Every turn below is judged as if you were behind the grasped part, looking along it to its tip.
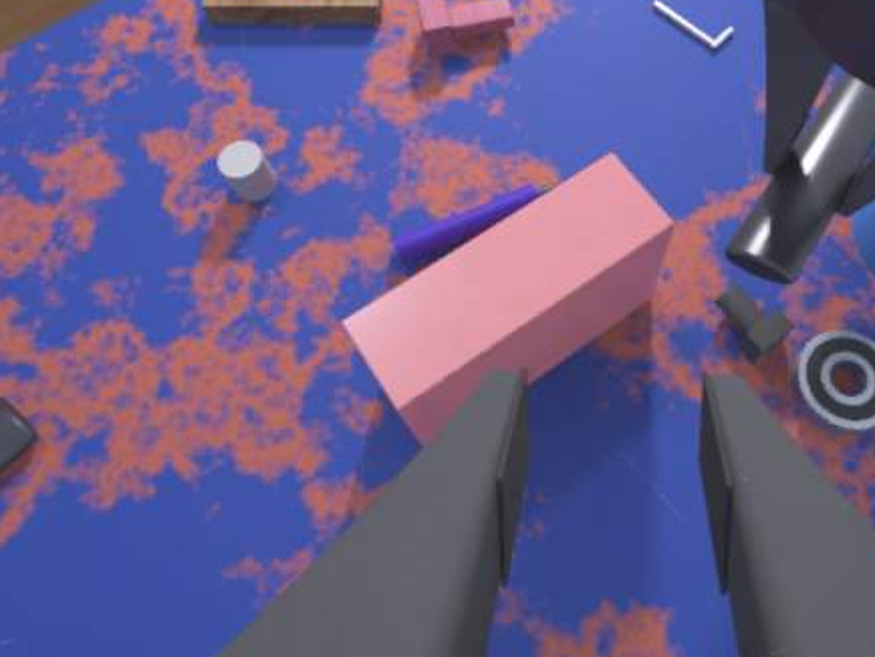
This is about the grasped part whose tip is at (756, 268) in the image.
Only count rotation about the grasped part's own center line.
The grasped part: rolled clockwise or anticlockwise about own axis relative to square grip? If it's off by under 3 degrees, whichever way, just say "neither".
clockwise
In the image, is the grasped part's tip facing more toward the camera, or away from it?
toward
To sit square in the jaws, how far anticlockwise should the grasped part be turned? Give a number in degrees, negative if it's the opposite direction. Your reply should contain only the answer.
13.9
